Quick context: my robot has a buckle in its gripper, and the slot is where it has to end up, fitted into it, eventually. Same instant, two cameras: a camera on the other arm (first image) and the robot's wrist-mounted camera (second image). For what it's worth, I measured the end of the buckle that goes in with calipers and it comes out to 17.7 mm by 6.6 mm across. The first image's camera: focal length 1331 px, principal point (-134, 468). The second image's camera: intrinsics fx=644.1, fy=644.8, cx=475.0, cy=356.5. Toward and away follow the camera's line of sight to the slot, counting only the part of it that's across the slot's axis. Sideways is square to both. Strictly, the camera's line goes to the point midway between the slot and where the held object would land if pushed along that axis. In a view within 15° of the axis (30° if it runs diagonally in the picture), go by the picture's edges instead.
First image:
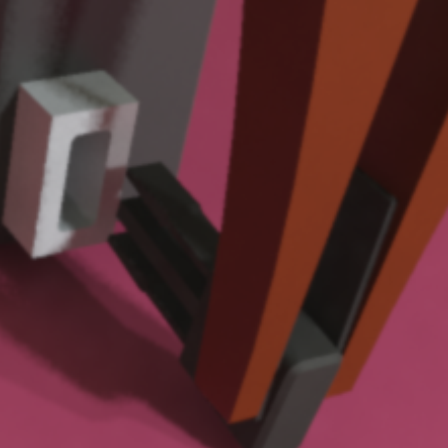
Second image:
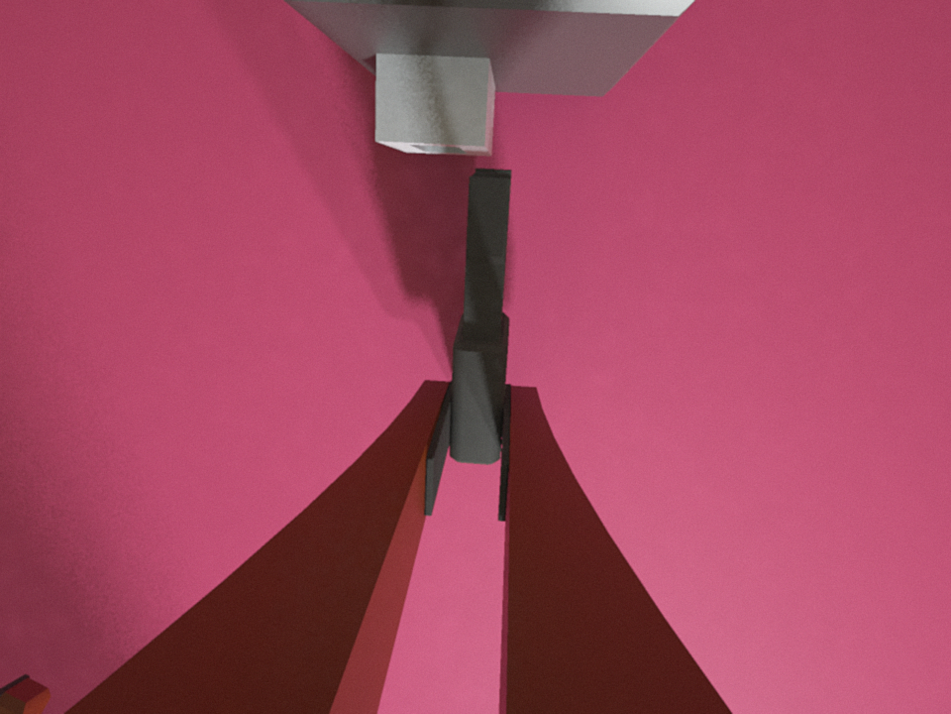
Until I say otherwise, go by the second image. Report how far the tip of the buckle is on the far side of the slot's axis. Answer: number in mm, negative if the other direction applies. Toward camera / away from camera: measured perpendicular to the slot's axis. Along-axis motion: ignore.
3.1

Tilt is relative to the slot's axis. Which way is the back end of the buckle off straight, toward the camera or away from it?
Away from the camera, by 7.0°.

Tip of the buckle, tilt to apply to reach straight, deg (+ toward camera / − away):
-7.0°

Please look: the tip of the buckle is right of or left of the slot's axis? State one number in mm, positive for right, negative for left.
8.7

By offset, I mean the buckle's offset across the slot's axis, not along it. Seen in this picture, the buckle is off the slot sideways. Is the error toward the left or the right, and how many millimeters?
Toward the right, 8.7 mm
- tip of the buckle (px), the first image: (133, 202)
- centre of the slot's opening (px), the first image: (83, 182)
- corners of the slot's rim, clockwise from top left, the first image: (71, 135), (112, 128), (95, 225), (56, 233)
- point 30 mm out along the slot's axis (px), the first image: (179, 280)
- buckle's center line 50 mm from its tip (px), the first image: (295, 410)
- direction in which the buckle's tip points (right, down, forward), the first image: [-0.36, -0.73, 0.58]
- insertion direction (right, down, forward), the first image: [-0.37, -0.65, 0.67]
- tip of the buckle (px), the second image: (491, 173)
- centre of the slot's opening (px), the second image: (440, 149)
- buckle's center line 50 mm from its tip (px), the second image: (477, 434)
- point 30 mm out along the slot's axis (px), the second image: (434, 329)
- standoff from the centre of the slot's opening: 3.2 mm
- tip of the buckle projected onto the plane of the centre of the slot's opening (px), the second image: (492, 153)
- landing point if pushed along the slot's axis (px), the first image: (124, 193)

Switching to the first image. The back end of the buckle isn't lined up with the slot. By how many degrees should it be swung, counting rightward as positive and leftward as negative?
+5.1°

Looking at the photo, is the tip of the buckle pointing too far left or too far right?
It's pointing too far right.
